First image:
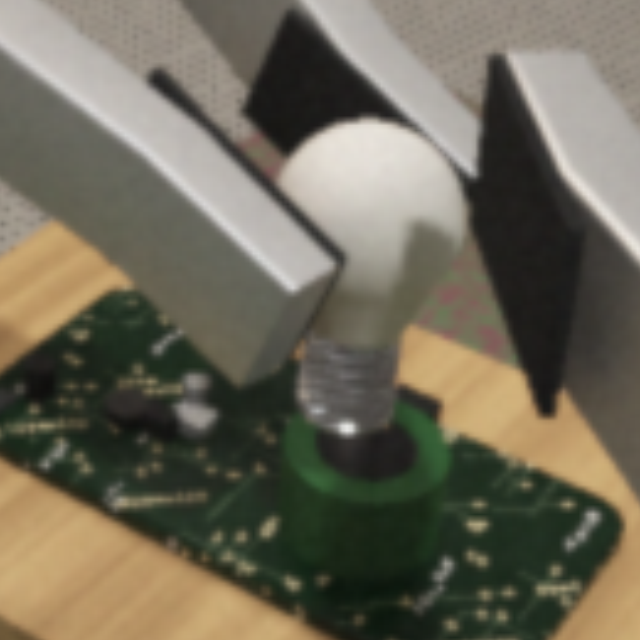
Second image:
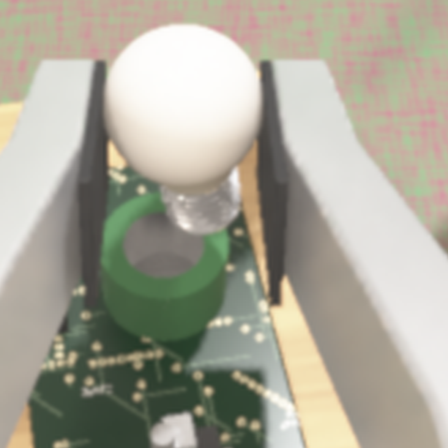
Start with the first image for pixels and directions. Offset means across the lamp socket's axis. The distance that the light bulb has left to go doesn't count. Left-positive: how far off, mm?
4 mm
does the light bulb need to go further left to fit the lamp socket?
no
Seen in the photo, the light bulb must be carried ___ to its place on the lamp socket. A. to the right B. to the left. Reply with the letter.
A
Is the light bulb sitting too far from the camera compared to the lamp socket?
No
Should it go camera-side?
No.
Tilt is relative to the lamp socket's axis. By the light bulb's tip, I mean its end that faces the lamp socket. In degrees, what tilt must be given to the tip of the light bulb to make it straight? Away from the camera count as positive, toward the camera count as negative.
+9°
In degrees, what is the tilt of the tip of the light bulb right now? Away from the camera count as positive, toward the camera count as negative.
-9°
